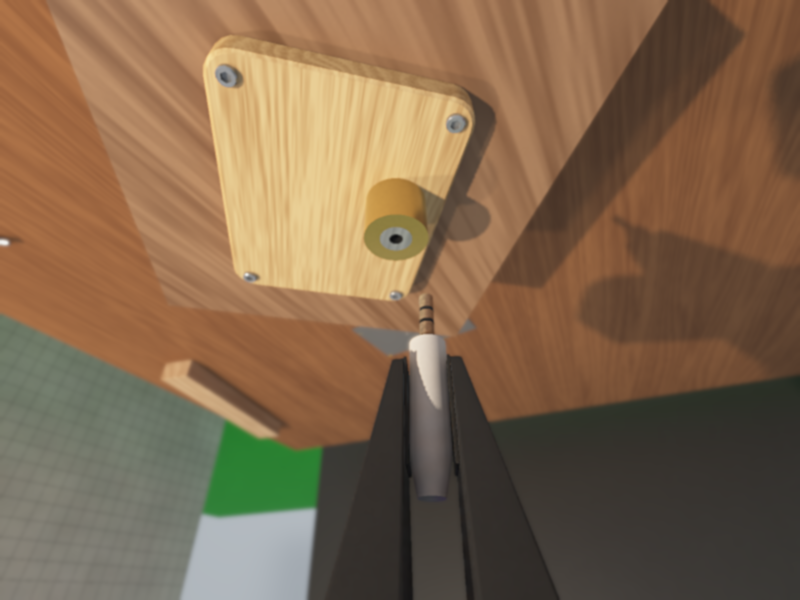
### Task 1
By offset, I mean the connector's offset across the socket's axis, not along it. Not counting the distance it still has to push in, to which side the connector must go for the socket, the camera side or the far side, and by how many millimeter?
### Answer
To the camera side, 2.3 mm.
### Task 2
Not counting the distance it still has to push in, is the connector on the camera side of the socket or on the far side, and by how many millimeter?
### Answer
On the far side, 2.3 mm.
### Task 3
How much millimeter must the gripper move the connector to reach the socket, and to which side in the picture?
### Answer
7.4 mm to the left
